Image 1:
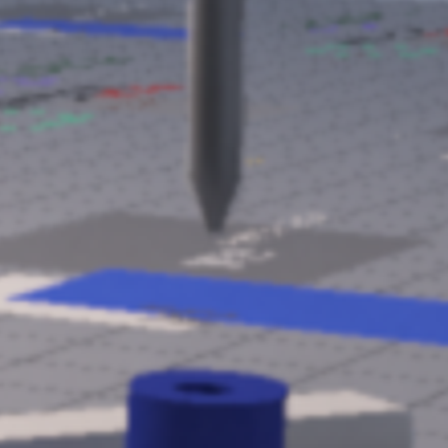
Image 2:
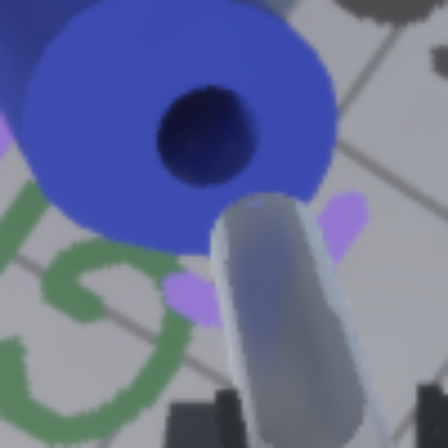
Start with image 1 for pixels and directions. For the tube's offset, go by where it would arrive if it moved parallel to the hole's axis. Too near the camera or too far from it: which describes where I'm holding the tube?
Too far from it.
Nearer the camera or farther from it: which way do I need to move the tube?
Nearer the camera.
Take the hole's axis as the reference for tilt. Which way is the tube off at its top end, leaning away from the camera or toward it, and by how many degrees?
Away from the camera, 10°
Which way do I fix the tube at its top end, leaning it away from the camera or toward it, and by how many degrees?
Toward the camera, 10°
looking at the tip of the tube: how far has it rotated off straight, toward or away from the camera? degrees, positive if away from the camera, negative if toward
-10°
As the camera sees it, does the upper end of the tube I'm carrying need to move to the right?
Yes
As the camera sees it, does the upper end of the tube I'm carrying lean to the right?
No
